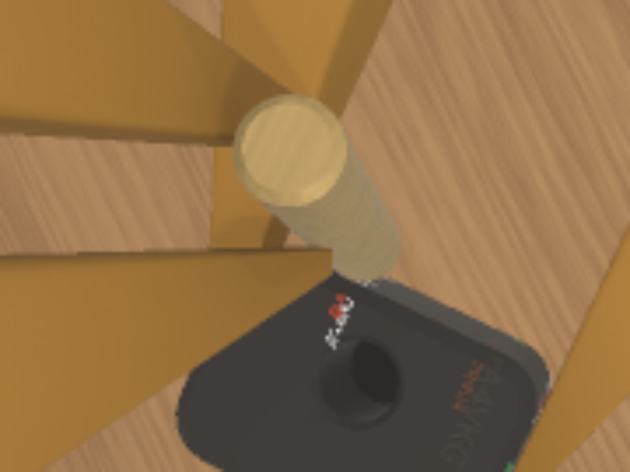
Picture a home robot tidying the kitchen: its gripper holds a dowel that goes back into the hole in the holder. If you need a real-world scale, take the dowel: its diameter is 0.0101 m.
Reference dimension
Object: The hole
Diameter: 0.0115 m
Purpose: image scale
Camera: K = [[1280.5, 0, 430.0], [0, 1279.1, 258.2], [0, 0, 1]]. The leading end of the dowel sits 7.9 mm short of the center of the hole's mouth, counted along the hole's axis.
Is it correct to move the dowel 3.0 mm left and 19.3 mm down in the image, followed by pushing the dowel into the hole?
No. Tilt the dowel's rear end 7° left and 9° down in the image, pivoting on its tip. Then make that move, and push it straight in.
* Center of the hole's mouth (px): (356, 382)
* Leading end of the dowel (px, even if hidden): (364, 245)
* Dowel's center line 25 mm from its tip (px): (339, 214)
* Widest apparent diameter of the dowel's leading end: 59 px
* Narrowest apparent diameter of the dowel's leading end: 58 px
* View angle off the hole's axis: 16°
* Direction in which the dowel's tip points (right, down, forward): [0.06, 0.13, 0.99]
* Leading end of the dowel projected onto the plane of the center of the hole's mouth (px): (377, 244)
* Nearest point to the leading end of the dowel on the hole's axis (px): (342, 389)
